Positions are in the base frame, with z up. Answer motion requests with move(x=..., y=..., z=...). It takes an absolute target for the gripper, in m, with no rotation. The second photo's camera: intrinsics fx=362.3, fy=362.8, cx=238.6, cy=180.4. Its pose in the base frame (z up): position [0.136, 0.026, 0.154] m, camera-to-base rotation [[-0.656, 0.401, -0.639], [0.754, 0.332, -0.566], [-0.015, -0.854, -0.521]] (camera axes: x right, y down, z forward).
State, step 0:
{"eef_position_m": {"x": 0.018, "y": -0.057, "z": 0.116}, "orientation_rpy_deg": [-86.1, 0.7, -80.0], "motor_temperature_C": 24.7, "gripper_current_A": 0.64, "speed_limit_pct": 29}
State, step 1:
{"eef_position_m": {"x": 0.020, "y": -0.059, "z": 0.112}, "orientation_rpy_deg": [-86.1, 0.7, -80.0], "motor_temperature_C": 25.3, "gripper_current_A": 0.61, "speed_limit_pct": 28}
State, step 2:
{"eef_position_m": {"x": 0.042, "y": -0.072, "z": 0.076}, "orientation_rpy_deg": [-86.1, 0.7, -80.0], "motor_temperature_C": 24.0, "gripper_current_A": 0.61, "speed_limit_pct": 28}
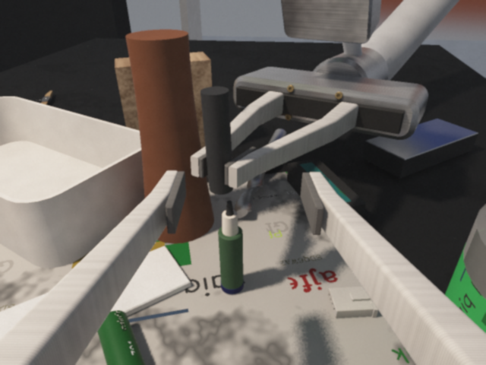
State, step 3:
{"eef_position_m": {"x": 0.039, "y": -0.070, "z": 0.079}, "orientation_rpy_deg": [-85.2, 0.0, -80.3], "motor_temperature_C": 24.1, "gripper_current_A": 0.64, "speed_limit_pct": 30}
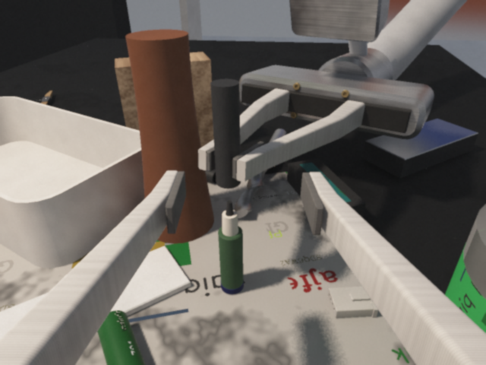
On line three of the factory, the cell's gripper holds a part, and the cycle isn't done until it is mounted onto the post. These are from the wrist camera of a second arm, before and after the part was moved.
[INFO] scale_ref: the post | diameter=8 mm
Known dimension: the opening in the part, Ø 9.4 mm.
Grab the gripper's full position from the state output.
{"x": 0.039, "y": -0.070, "z": 0.079}
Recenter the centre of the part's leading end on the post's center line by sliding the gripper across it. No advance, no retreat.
move(x=0.039, y=-0.070, z=0.079)
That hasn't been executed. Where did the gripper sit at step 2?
{"x": 0.042, "y": -0.072, "z": 0.076}
